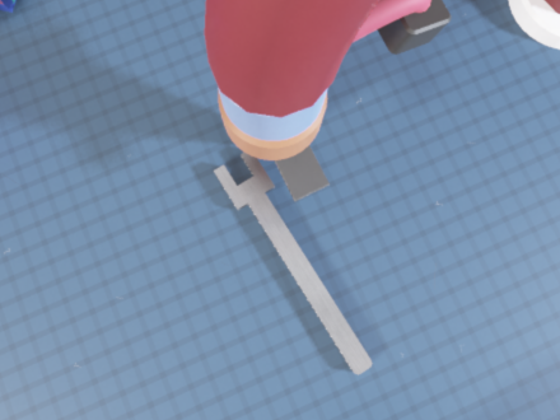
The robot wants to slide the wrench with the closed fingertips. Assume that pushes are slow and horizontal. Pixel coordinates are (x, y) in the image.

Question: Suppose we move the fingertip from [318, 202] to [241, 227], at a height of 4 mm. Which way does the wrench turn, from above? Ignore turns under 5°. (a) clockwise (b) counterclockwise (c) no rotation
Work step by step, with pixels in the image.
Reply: In the image, it goes mostly left.
The center of mass is at [289, 251].
The push's line passes above the center of mass.
Pushing left, above the center of mass, turns it counterclockwise.
Answer: b
